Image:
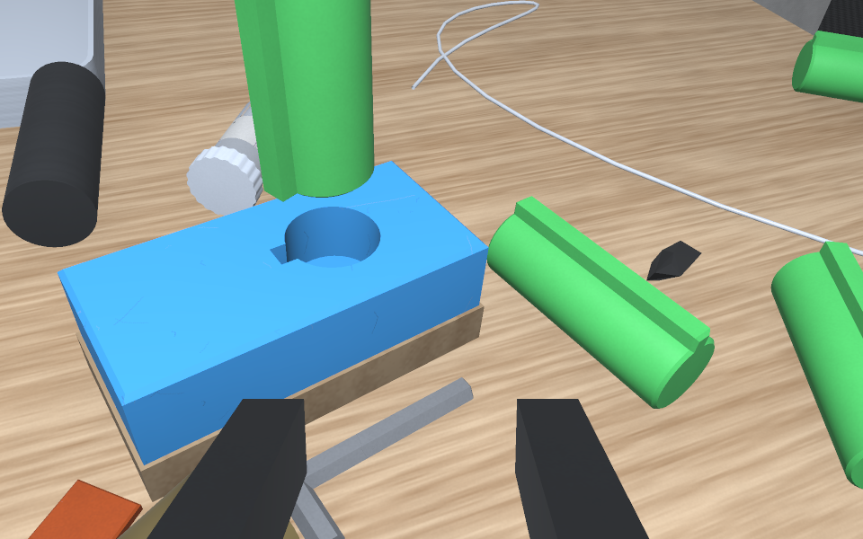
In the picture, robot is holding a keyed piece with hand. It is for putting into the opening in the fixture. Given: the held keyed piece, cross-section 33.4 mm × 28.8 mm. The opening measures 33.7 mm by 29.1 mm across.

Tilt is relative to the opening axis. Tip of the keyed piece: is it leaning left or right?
Right.
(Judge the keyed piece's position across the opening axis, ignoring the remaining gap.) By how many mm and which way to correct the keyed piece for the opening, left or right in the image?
1.9 mm right
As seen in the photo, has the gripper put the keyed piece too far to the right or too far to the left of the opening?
It has put it too far to the left.
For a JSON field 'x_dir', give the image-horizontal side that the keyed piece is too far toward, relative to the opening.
left
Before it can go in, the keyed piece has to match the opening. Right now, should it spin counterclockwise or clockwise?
clockwise
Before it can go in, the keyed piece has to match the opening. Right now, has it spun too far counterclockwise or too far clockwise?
counterclockwise
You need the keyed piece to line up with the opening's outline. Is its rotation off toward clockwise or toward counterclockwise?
It's off toward counterclockwise.
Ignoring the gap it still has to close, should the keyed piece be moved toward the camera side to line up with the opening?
Yes
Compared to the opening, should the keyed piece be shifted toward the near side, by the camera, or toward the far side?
Toward the near side, 3.1 mm.
